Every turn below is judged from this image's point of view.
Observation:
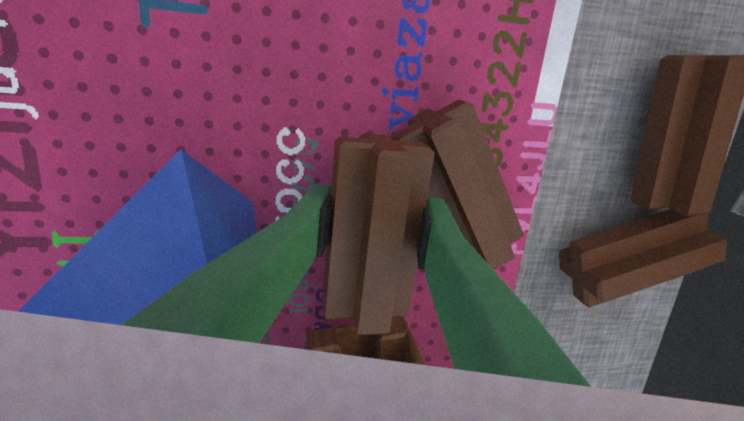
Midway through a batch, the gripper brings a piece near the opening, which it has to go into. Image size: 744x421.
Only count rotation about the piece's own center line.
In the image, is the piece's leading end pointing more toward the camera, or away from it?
Away

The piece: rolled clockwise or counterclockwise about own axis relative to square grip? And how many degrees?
Counterclockwise, 15.9°
